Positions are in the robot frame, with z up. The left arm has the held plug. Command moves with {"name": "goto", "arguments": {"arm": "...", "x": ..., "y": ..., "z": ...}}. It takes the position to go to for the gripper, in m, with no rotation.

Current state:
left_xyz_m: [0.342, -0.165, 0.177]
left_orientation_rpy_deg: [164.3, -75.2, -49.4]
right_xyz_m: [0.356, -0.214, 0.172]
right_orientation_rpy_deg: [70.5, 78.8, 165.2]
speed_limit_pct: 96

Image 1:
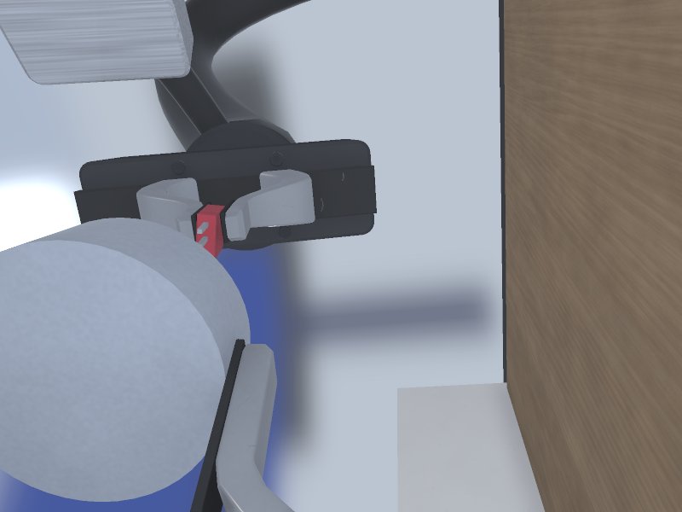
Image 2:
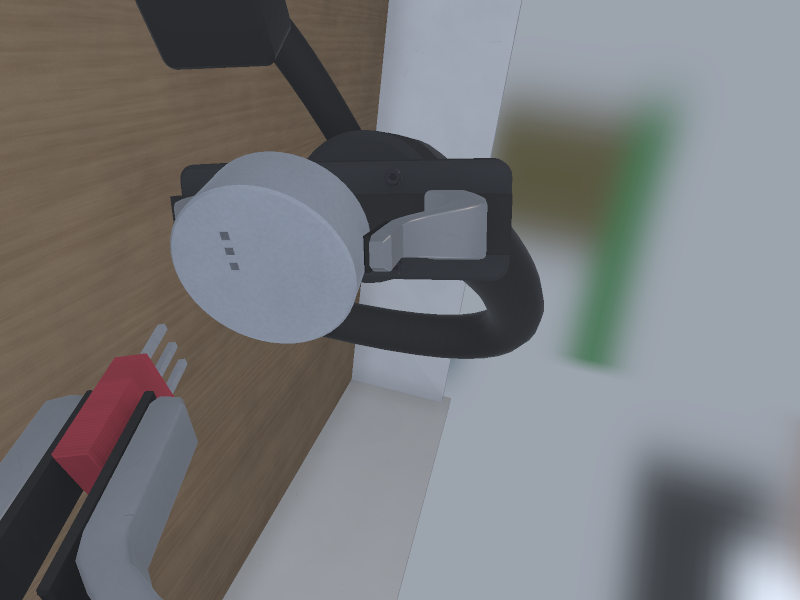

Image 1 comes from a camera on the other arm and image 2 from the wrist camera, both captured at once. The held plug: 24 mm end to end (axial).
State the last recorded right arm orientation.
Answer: [70.5, 78.8, 165.2]
